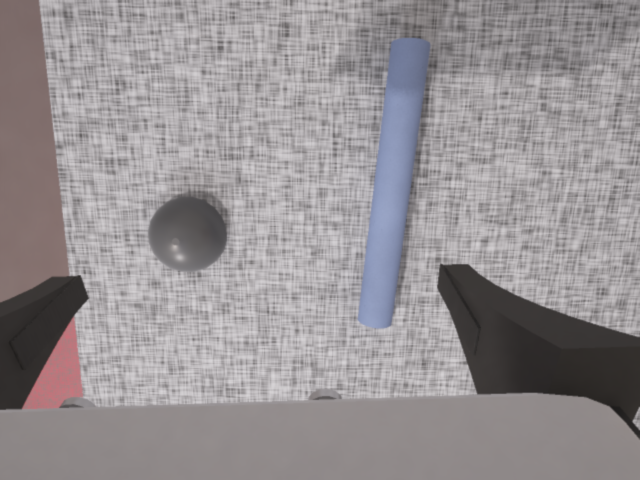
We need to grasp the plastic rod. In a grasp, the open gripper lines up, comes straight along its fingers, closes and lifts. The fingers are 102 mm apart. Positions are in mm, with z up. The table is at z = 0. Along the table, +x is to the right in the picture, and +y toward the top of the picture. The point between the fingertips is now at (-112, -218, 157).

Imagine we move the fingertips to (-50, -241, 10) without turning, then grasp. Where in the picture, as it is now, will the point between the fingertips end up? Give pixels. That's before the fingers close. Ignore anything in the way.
(385, 247)

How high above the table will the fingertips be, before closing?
10 mm

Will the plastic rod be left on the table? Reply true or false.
false
